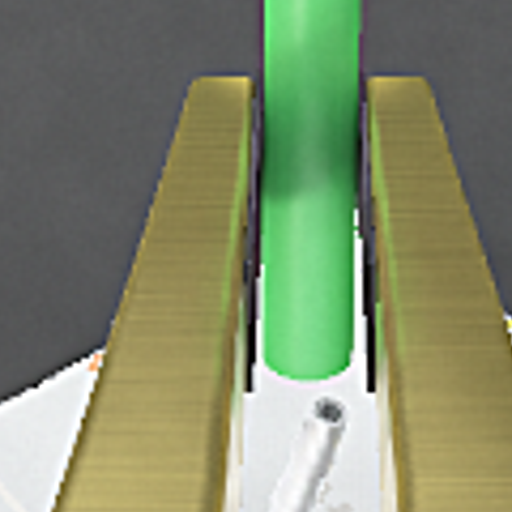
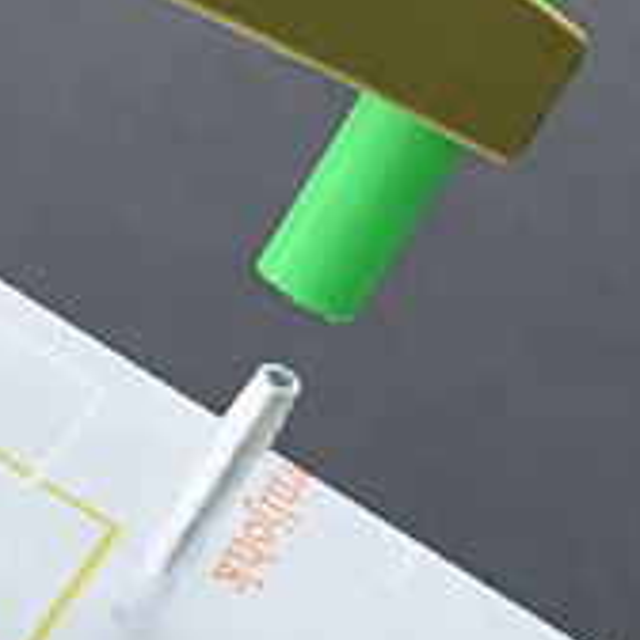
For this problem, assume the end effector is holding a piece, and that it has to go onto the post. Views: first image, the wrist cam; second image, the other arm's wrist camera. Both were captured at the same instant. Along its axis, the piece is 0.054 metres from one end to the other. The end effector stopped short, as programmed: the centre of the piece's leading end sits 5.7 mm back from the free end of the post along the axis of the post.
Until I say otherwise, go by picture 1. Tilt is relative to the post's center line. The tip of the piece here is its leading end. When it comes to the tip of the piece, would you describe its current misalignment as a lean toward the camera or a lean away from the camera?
Toward

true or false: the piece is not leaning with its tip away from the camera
true

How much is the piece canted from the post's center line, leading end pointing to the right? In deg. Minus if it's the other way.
18.0

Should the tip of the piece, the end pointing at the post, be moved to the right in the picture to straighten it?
No

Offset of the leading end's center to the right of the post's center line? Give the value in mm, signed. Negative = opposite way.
-4.0
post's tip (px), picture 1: (330, 412)
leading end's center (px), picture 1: (307, 357)
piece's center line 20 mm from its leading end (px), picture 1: (309, 172)
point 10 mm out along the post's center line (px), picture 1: (358, 342)
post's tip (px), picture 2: (280, 378)
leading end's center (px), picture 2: (302, 295)
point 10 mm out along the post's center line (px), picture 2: (336, 287)
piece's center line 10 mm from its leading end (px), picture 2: (367, 191)
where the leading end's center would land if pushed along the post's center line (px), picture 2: (270, 347)
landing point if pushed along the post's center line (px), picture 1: (292, 397)

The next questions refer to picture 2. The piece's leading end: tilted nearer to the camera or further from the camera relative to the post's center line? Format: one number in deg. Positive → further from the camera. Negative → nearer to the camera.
-20.5

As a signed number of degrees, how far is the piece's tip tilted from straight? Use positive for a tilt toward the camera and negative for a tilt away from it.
+20.5°

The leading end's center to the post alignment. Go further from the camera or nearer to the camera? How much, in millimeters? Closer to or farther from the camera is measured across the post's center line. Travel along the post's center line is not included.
3.5 mm nearer

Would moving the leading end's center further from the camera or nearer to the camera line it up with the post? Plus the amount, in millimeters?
3.5 mm nearer
